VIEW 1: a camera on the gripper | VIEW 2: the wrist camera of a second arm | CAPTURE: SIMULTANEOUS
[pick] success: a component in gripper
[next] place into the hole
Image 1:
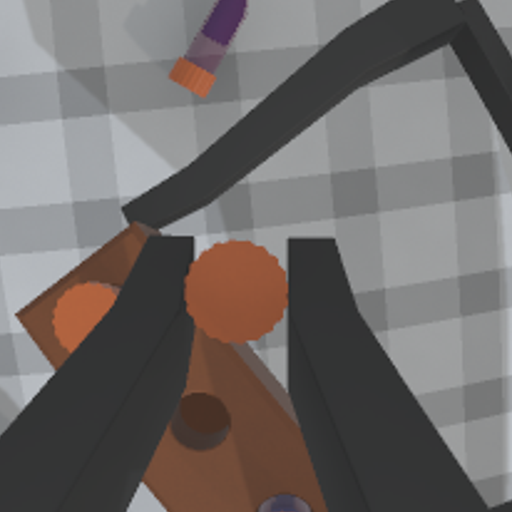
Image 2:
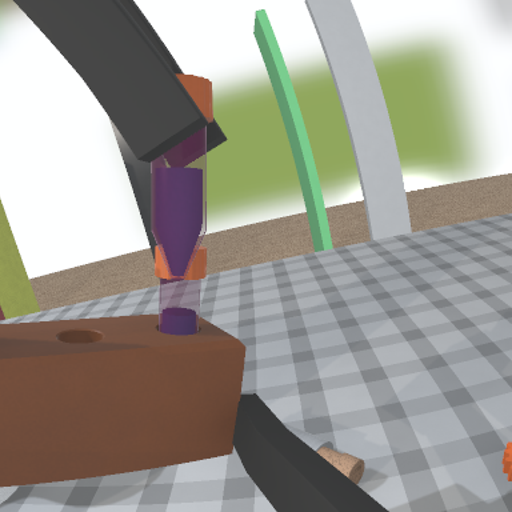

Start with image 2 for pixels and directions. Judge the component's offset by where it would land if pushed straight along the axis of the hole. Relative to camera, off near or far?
Near
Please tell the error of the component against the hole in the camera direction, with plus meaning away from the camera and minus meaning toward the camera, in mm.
-20.9 mm
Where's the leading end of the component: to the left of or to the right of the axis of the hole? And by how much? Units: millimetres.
Right, 22.3 mm
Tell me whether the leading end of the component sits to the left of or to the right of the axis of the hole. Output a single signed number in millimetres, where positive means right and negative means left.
22.3
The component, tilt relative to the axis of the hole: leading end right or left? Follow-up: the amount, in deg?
0.0 deg
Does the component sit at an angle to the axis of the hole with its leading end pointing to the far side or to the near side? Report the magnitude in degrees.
0.0 deg
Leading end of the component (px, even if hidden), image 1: [248, 286]
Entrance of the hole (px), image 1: [199, 421]
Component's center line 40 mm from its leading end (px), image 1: [236, 291]
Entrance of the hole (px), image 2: [80, 335]
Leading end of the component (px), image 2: [177, 279]
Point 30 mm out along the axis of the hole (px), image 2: [78, 219]
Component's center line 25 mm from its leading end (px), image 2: [178, 155]
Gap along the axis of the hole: 18.9 mm
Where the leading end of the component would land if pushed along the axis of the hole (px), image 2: [173, 365]
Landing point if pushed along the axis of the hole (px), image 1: [252, 284]
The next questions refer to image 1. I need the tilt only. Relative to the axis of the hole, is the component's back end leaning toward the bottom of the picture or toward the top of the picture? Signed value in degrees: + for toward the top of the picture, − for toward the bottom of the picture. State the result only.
0.0
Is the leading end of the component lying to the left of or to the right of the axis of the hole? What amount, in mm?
Right, 10.8 mm
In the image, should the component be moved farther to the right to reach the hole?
No
